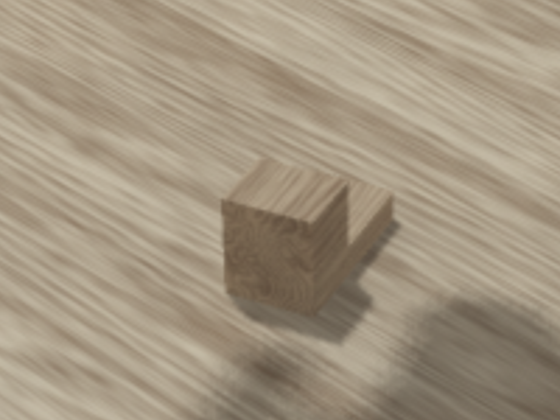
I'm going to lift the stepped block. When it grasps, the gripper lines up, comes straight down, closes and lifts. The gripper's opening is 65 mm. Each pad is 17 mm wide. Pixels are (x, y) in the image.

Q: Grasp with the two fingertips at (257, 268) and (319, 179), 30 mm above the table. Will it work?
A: Yes
